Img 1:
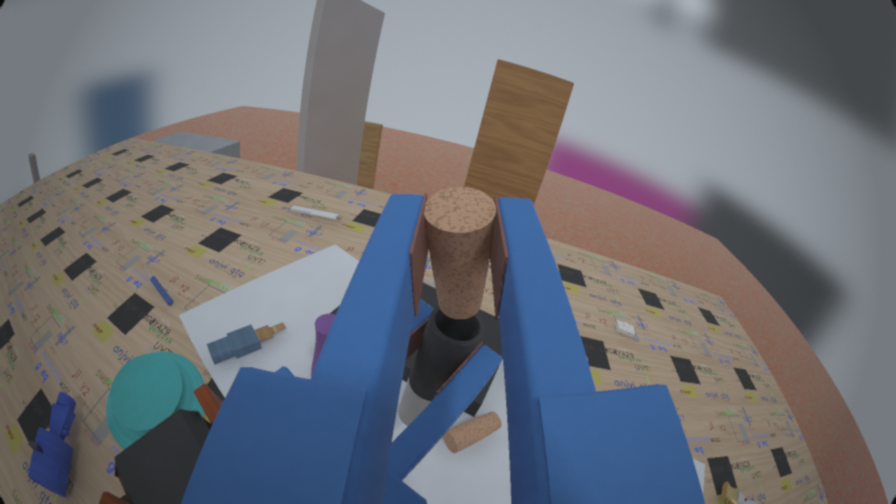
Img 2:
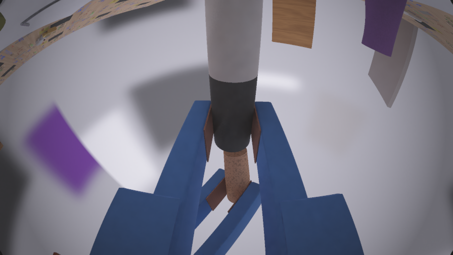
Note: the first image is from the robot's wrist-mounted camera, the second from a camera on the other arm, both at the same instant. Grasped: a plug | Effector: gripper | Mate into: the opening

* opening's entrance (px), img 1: (457, 322)
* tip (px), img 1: (460, 300)
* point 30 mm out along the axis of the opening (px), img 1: (483, 261)
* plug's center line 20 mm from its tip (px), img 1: (460, 264)
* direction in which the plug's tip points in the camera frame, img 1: [0.03, 0.69, 0.73]
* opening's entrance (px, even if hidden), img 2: (232, 138)
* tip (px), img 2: (235, 150)
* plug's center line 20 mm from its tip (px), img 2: (237, 173)
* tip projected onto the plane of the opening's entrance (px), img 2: (235, 139)
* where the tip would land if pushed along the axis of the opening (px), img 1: (452, 320)

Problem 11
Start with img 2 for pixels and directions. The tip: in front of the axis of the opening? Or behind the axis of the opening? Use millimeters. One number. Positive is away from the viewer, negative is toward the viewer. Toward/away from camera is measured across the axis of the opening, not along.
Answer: -0.7

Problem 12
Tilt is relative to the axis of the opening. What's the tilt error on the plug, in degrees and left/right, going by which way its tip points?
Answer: 6° left

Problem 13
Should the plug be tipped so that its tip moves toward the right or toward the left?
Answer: Its tip should move toward the right.

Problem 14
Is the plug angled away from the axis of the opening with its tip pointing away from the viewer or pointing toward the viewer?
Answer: away

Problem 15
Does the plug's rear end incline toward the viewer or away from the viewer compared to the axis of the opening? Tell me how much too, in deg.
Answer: toward, 20°

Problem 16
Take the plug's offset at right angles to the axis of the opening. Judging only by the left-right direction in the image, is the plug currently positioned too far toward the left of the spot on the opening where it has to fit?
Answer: No

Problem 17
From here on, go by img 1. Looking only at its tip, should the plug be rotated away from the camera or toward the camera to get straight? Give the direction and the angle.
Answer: Toward the camera, 18°

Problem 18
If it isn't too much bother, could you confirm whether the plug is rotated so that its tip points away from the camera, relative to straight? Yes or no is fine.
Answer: Yes
